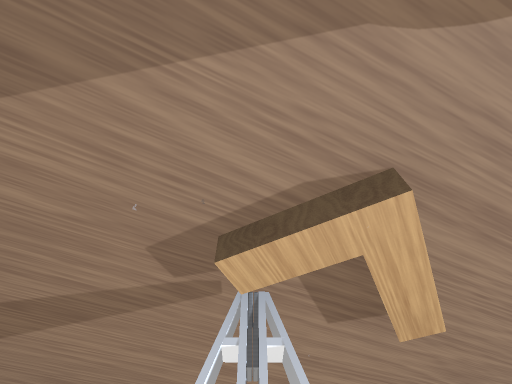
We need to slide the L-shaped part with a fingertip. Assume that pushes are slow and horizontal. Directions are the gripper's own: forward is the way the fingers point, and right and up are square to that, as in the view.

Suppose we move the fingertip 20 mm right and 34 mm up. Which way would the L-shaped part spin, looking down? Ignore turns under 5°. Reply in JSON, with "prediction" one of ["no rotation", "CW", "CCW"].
{"prediction": "CW"}

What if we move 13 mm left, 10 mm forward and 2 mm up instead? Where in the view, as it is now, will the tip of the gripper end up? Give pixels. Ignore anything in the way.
(226, 276)

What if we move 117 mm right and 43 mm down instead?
(467, 348)

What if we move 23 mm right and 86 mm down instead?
(289, 383)

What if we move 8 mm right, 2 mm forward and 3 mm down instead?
(271, 298)

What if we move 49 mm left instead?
(145, 297)
